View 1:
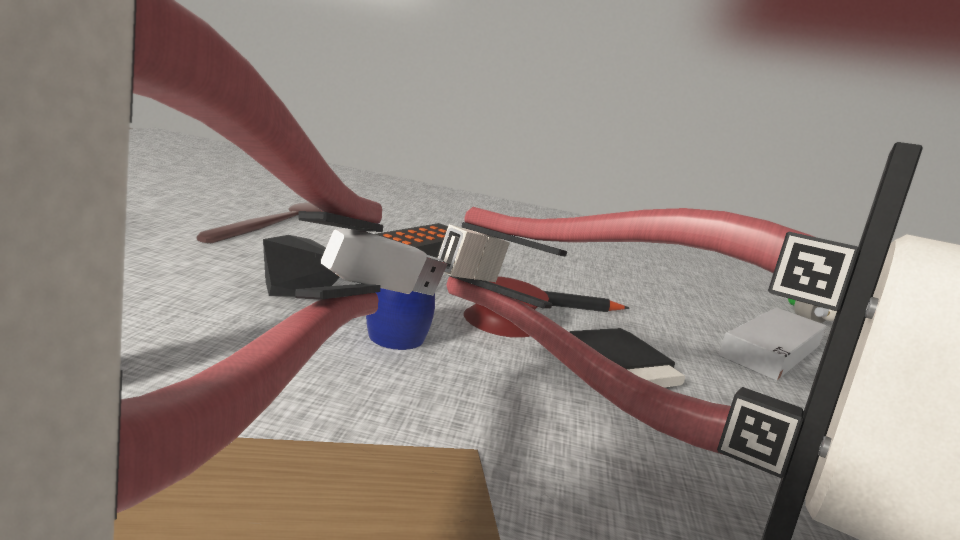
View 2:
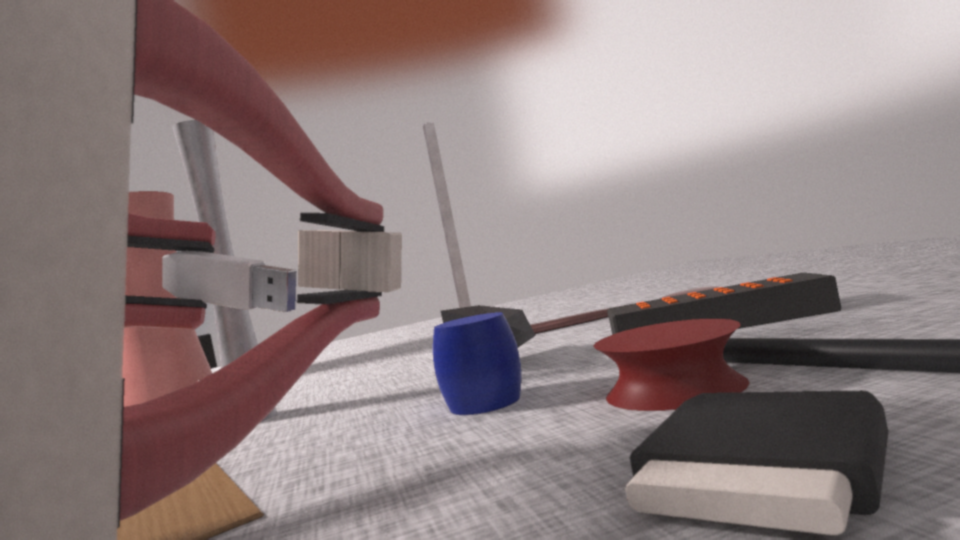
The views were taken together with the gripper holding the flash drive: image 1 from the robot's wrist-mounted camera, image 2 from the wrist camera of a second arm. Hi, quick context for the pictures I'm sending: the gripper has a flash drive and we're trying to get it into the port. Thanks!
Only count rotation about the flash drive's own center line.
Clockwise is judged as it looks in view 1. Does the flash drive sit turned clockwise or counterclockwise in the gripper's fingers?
Clockwise

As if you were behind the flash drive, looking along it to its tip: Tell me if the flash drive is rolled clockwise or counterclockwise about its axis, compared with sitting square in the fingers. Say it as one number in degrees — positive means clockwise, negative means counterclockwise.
+20

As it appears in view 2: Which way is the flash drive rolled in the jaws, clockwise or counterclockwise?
Counterclockwise

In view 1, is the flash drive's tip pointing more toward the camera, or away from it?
Away

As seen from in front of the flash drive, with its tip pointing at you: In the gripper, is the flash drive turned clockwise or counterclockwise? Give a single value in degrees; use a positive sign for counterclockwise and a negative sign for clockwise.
+20
